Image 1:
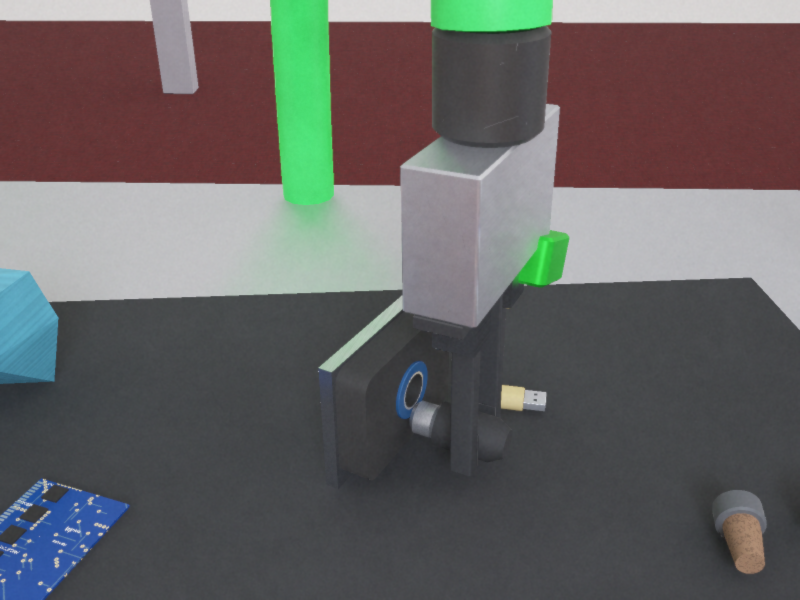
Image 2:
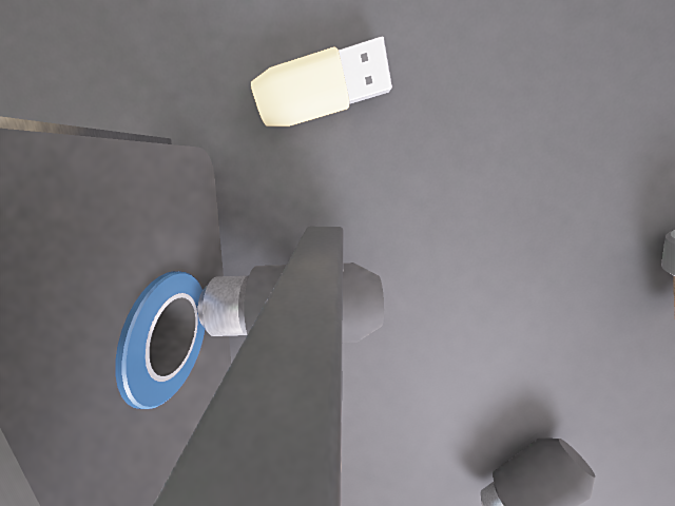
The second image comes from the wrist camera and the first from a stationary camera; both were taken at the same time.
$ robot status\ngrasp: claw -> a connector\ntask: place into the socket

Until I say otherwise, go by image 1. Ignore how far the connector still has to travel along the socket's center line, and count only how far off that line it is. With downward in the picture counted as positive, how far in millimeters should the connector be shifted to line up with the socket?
-11.5 mm
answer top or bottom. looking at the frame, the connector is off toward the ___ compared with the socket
bottom
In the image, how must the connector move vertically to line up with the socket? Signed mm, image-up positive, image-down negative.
+11.5 mm
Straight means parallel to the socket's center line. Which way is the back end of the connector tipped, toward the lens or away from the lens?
Away from the lens
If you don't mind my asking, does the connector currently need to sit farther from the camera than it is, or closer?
closer
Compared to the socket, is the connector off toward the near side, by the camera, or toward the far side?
Toward the far side, 8.8 mm.
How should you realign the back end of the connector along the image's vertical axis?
Tilt it down
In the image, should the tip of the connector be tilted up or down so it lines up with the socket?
up
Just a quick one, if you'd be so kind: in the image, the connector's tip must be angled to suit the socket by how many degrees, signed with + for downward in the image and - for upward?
-2°
